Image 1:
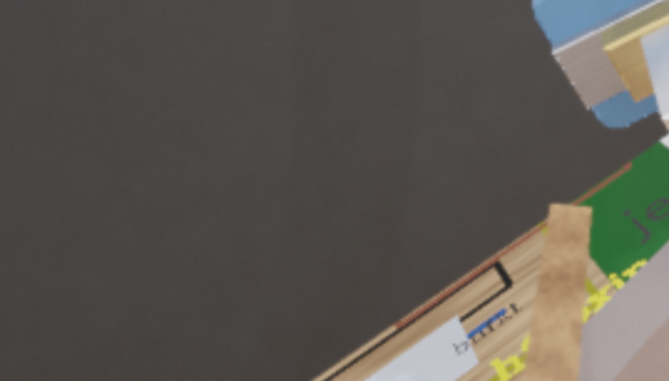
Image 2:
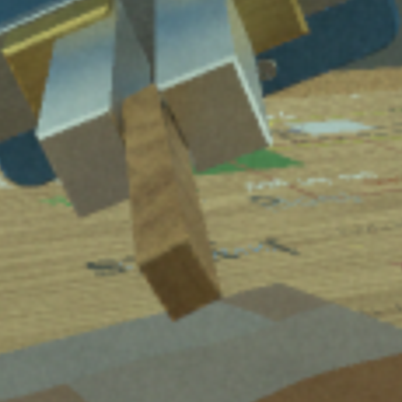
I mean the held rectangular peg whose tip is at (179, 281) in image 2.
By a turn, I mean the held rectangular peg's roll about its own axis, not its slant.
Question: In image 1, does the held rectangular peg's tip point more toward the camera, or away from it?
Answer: Away
